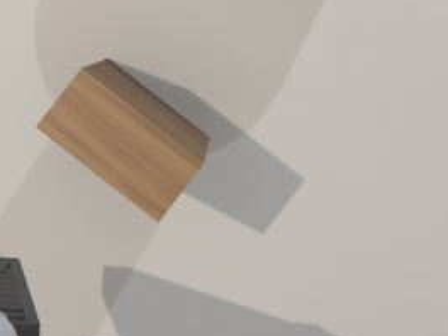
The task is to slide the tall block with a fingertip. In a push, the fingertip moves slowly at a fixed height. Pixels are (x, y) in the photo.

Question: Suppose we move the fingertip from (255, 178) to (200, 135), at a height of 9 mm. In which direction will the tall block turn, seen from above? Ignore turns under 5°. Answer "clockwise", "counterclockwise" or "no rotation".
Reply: counterclockwise
